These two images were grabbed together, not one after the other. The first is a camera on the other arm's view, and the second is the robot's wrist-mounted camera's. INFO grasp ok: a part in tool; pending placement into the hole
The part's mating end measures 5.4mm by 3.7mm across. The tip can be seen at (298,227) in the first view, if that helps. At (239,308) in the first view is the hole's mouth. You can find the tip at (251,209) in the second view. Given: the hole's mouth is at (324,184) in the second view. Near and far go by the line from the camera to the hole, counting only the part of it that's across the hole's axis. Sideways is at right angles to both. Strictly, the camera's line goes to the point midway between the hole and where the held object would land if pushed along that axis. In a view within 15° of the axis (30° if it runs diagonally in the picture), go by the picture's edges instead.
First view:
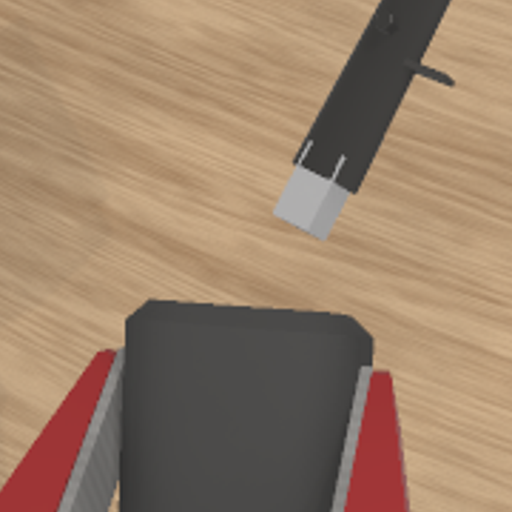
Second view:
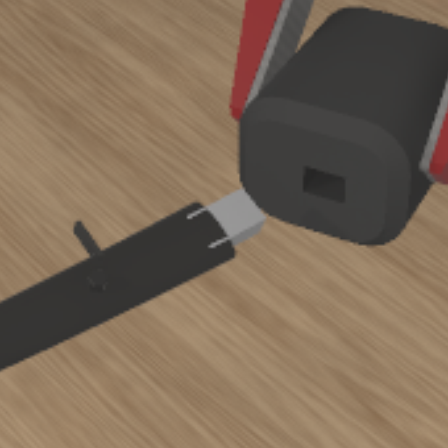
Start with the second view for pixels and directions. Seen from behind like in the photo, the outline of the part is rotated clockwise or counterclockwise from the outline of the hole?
clockwise

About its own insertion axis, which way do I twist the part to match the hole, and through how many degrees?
Counterclockwise, through 23 degrees.

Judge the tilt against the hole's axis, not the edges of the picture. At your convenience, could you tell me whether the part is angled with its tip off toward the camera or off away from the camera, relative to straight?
Toward

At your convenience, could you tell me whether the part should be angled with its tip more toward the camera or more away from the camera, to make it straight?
Away

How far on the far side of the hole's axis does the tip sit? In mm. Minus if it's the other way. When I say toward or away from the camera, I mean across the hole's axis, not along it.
+2.9

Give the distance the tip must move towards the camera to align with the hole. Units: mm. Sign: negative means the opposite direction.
+2.9

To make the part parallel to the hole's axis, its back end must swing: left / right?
Right

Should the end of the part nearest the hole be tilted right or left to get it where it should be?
left
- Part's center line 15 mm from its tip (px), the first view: (359,108)
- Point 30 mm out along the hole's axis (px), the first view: (255,41)
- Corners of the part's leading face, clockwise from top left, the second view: (242,187), (267,218), (260,232), (236,201)
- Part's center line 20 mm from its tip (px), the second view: (125,275)
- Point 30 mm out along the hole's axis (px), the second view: (218,320)
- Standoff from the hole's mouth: 9.2 mm
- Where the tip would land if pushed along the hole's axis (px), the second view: (282,172)
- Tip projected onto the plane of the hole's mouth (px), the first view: (294,312)
